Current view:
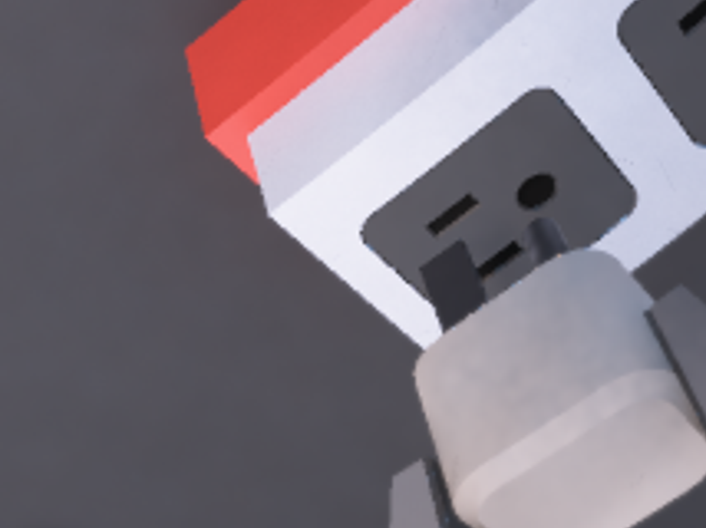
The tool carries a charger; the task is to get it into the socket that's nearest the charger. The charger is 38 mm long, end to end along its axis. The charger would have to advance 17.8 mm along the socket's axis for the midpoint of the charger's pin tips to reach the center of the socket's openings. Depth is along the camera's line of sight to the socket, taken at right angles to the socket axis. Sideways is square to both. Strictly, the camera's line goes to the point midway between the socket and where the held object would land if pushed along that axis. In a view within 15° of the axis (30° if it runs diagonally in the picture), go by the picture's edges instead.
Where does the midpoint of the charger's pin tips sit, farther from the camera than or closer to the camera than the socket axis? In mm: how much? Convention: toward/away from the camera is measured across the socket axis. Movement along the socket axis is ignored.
closer, 11.1 mm
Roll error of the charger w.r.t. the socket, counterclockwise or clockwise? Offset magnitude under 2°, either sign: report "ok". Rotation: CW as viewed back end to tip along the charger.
ok
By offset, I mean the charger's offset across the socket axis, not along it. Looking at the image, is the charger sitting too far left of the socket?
Yes
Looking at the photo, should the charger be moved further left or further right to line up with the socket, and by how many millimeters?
Further right, 2.9 mm
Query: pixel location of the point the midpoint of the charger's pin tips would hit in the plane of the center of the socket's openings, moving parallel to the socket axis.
(459, 176)
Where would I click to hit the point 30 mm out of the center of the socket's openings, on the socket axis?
(580, 361)
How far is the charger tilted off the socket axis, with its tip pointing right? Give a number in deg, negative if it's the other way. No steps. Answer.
2
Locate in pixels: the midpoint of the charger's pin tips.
(501, 257)
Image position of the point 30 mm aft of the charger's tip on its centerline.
(577, 433)
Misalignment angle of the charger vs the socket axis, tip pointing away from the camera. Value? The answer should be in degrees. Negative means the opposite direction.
0
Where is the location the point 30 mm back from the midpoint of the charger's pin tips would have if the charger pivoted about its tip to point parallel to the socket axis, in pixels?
(585, 429)
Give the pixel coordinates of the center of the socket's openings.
(505, 217)
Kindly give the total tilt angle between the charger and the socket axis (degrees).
2°
